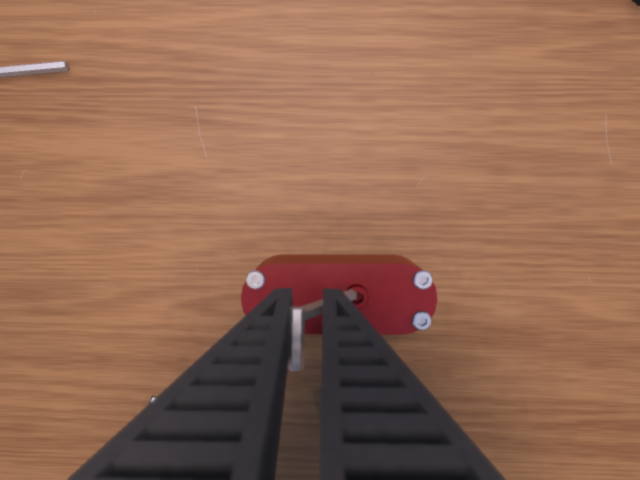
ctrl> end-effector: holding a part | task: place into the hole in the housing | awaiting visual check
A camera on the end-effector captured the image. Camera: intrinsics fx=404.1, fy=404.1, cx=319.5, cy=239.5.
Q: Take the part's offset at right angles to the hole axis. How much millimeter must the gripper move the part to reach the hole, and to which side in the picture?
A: 2.5 mm to the right

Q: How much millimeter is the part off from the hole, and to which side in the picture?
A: 2.5 mm to the left

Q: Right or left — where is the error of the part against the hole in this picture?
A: Left

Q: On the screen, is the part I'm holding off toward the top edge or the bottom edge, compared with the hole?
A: top

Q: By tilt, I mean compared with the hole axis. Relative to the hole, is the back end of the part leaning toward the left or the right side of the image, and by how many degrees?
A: Toward the left side, 25 degrees

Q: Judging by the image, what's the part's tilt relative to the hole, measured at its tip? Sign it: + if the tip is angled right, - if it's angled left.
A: 25°

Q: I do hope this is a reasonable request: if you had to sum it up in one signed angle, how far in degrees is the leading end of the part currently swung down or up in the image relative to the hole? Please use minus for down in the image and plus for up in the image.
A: -5°

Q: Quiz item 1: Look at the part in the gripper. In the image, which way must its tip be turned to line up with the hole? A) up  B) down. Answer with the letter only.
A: A
